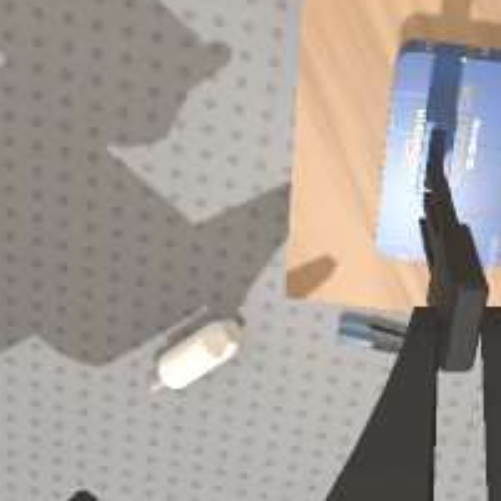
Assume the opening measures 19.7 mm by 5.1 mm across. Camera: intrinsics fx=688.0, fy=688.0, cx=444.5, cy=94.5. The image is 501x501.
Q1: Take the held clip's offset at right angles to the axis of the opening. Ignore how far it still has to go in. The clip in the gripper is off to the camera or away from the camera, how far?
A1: Away from the camera, 2.7 mm.
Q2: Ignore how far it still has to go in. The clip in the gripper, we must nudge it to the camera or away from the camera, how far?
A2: To the camera, 2.7 mm.
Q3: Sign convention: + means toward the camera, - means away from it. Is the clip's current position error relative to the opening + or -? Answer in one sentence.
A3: The error is -.
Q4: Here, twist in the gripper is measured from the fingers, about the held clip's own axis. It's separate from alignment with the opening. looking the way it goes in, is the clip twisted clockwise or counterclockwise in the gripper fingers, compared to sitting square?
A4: clockwise
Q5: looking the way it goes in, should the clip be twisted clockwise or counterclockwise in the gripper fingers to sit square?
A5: counterclockwise
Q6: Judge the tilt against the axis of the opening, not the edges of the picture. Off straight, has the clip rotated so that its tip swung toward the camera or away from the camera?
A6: Toward the camera
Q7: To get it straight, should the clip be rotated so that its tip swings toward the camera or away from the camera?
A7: Away from the camera
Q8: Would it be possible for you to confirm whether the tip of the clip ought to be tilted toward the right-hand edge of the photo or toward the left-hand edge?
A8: It ought to be tilted toward the right-hand edge.
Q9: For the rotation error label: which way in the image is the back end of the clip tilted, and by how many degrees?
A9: Right, 10°
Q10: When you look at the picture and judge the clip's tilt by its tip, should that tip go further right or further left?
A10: The tip should go further right.
